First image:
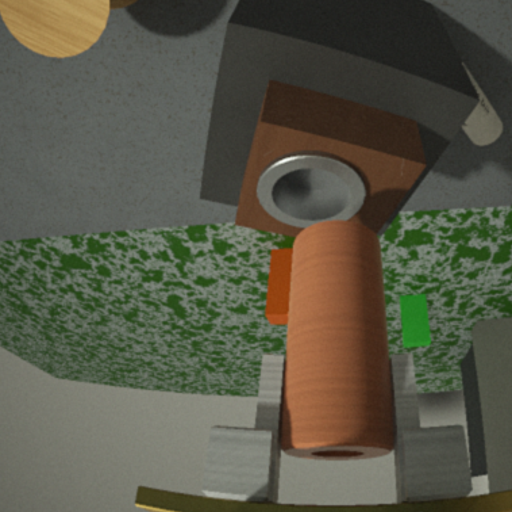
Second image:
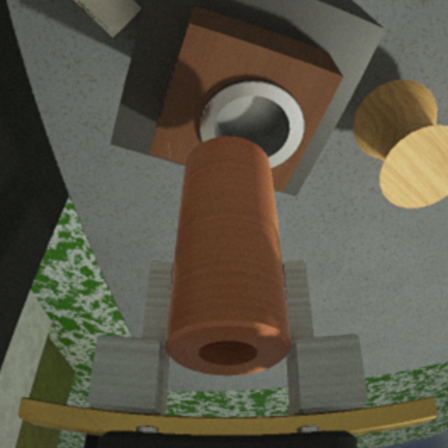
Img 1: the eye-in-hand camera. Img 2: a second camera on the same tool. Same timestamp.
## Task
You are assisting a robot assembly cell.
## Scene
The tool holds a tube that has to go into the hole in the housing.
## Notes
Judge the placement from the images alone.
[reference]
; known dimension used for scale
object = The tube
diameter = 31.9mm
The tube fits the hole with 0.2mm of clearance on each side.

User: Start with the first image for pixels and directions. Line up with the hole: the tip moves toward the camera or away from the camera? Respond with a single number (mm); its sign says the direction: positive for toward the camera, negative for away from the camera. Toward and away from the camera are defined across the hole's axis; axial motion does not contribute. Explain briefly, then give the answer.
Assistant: The first image: tip at (337, 248), hole at (310, 196)
The second image: tip at (227, 171), hole at (252, 130)
Let g be the gap along the axis, d the offset away from the first image's camera, and s the offset to the right in the first image
s ≈ 10.4 mm
In the first image it looks 18.7 mm out along the axis: 0.75 g + 0.66 d - 0.03 s = 18.7
In the second image it looks 14.3 mm out along the axis: 0.52 g - 0.84 d - 0.13 s = 14.3
Solving: g = 27.0 mm, d = -1.9 mm
Final answer: -1.9
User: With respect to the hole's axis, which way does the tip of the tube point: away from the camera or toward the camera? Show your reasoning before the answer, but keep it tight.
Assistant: Tip at (337, 248)
50 mm back along its center line: (337, 381)
If it were straight, that would be at (337, 383)
The difference has a component of 2.2 px toward the camera
At about 0.85 px/mm, that's 2.2 / 0.85 = 2.6 mm
Its tail end leans asin(2.6 / 50) = 3° that way, so its tip points away from the camera
Final answer: Away
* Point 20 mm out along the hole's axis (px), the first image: (309, 236)
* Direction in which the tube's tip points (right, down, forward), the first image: [0.01, -0.78, 0.62]
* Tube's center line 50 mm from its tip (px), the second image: (228, 283)
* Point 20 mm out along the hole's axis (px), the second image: (255, 157)
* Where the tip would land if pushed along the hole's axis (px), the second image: (227, 133)
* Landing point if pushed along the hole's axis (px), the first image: (336, 193)
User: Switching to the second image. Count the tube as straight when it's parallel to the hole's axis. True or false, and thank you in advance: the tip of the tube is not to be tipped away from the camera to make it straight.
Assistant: False
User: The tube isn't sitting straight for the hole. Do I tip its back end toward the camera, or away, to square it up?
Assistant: Toward
